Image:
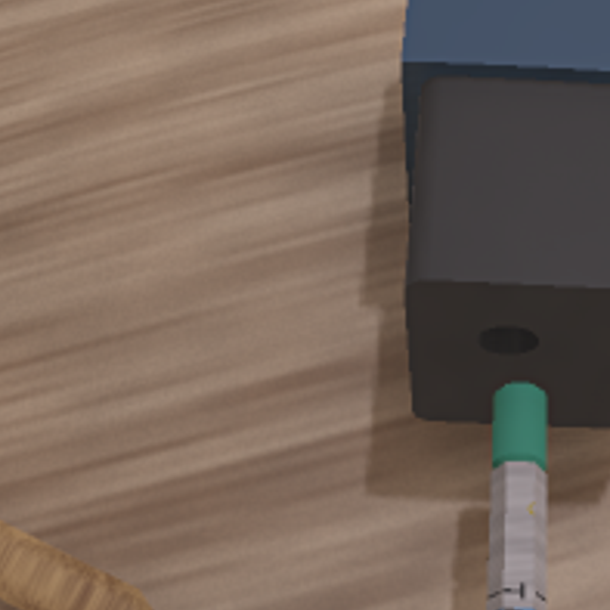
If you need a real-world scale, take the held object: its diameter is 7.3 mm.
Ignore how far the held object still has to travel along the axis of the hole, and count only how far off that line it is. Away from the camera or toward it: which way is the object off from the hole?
away

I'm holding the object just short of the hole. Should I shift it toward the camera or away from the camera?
I should shift it toward the camera.

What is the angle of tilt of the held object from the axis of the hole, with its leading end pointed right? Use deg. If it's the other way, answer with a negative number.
0

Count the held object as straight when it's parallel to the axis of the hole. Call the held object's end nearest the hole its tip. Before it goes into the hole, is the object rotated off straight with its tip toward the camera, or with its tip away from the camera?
It's rotated with its tip away from the camera.

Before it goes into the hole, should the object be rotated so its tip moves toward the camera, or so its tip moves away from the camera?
It should be rotated so its tip moves toward the camera.
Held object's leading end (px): (520, 392)
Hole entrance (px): (507, 340)
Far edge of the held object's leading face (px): (520, 402)
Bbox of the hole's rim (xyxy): [476, 326, 538, 354]
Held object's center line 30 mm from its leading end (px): (516, 597)
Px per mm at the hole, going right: 7.3
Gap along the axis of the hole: 6 mm
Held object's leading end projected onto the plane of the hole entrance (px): (521, 352)
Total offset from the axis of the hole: 4 mm
